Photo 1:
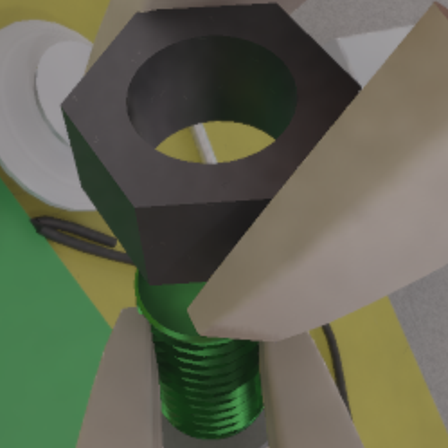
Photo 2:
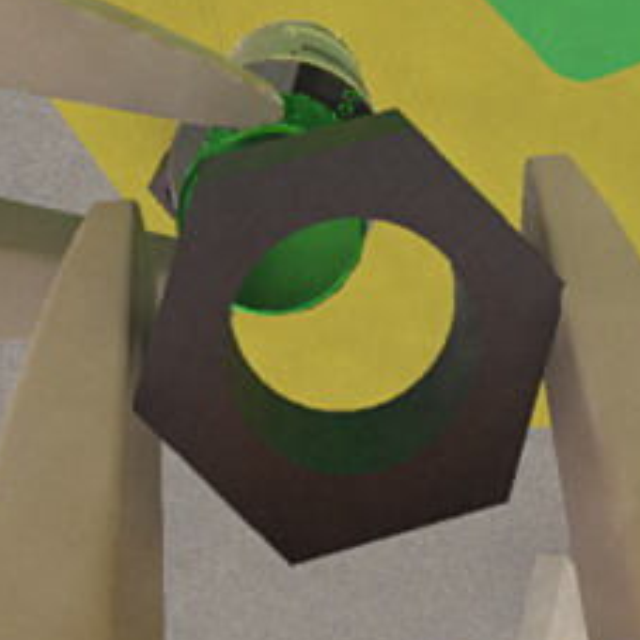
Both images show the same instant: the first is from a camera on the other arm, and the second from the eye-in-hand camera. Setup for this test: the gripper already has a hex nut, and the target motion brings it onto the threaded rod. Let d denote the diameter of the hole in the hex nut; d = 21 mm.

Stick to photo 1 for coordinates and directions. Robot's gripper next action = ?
Shift the hex nut 3.2 mm left and 8.0 mm closer to the camera. Then guide it straight on.
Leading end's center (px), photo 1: (218, 179)
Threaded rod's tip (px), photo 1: (202, 277)
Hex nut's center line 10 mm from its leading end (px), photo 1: (214, 132)
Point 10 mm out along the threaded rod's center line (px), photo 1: (198, 238)
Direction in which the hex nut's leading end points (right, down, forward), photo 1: [0.01, 0.64, 0.76]
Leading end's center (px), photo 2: (343, 298)
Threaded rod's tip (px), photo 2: (271, 222)
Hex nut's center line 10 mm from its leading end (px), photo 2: (348, 325)
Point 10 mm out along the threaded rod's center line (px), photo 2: (268, 241)
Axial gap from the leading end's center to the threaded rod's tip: 11.8 mm
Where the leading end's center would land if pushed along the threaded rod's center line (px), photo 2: (340, 271)
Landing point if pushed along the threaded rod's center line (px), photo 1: (220, 227)
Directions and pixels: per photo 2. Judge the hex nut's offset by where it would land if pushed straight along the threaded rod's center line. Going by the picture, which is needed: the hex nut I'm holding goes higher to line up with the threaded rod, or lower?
higher
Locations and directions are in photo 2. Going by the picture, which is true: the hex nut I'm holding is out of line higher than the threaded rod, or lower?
lower
